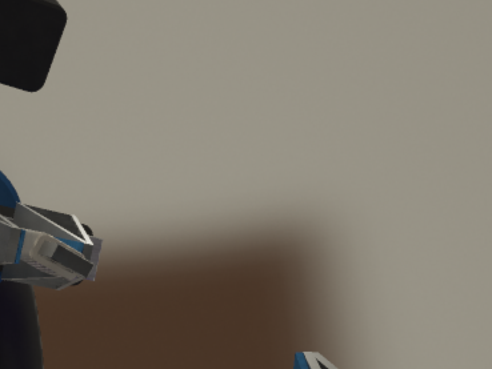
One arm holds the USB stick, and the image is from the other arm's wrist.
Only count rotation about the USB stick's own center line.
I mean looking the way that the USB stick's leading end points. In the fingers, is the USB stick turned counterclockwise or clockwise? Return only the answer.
Counterclockwise
